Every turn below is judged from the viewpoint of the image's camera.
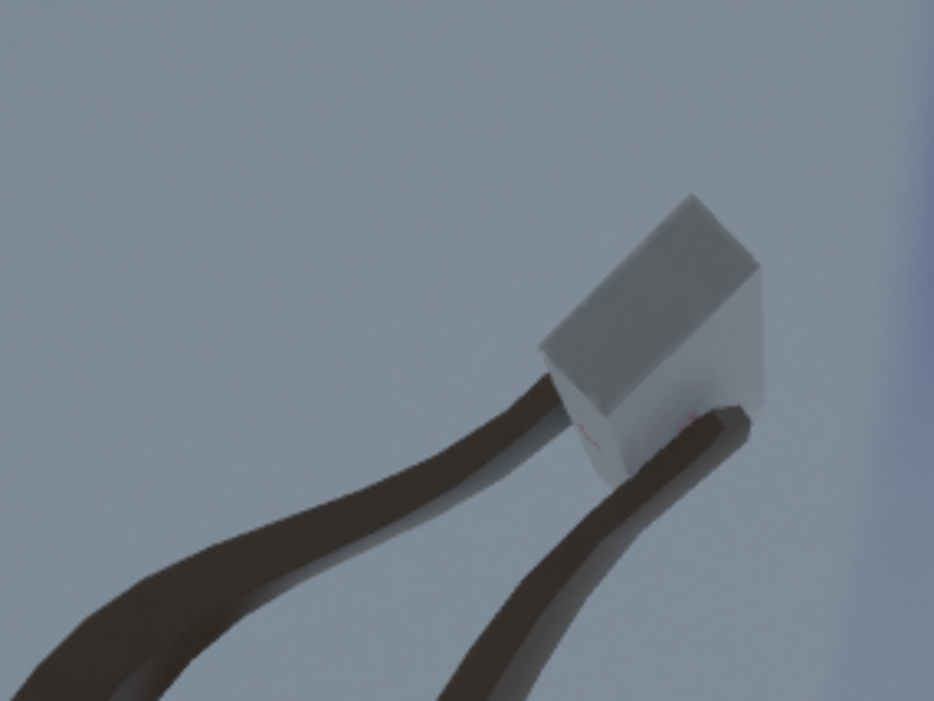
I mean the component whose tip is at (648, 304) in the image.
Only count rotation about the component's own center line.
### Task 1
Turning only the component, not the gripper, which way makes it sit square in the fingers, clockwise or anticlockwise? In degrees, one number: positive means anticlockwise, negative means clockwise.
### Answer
-9
